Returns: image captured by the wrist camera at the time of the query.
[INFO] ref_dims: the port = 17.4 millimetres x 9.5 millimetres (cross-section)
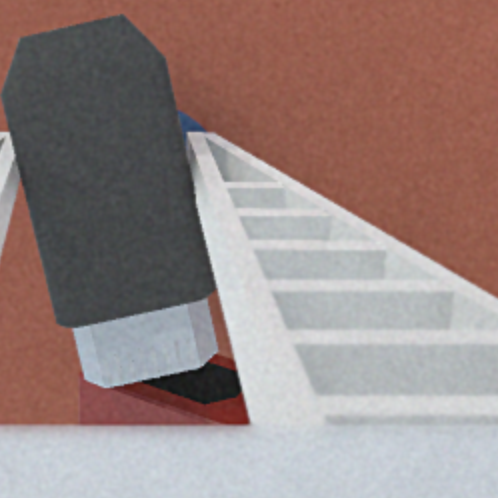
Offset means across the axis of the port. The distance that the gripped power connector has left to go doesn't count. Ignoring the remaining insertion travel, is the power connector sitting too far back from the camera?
No.
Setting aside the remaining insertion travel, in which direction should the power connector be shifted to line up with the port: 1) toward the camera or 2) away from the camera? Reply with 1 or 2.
2
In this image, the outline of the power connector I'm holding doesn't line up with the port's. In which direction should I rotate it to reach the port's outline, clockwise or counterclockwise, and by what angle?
Clockwise, 33°.
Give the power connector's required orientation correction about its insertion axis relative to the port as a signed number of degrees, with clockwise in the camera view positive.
33°
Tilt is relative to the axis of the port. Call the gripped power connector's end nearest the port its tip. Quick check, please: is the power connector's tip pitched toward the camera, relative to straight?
Yes
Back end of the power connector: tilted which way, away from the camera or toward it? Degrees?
Away from the camera, 7°
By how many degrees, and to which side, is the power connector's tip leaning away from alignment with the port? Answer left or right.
14 degrees, right
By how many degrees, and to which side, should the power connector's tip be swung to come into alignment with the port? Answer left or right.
14 degrees, left
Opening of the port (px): x=180, y=373
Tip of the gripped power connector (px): x=151, y=364
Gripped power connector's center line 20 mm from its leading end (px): x=116, y=212
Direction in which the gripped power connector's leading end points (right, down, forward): [0.22, 0.97, 0.12]
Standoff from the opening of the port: 4.5 mm
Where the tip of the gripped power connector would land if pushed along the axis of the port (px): x=151, y=395
